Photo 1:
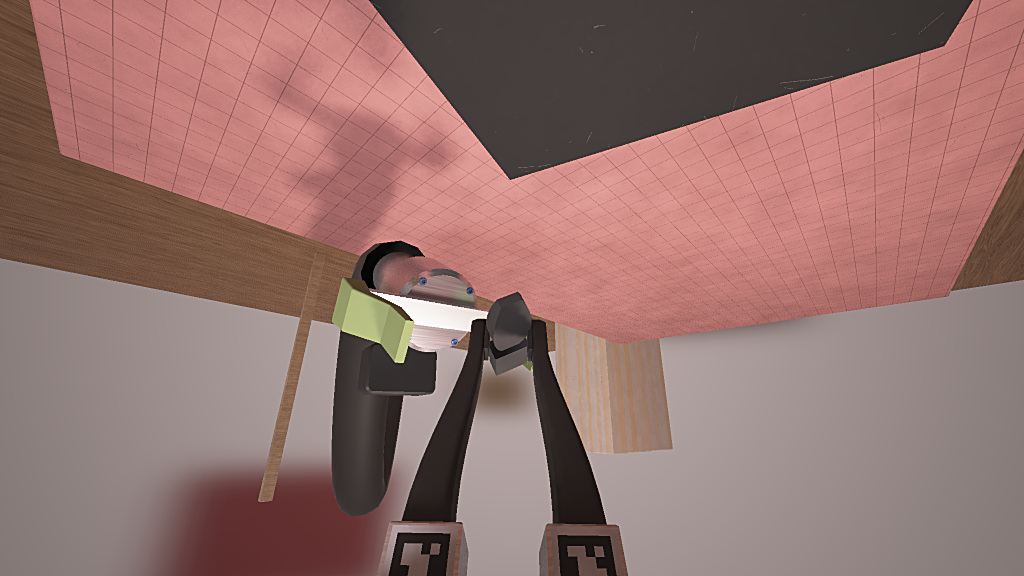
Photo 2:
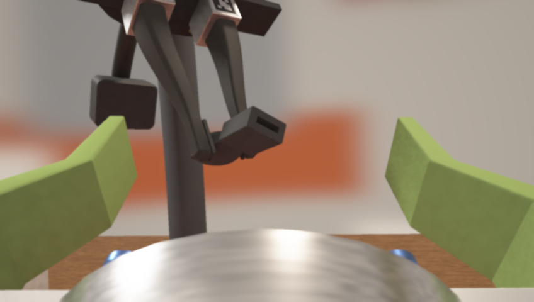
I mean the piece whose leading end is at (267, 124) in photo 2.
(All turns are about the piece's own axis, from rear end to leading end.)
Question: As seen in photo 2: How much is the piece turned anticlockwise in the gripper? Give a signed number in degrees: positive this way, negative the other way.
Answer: -25.5
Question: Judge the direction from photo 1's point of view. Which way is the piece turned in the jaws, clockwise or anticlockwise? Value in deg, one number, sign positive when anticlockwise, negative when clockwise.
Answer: 25.5
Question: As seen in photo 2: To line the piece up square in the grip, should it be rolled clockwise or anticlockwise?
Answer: Anticlockwise
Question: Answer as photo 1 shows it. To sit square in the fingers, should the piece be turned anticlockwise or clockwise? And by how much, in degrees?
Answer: Clockwise, 25.5°
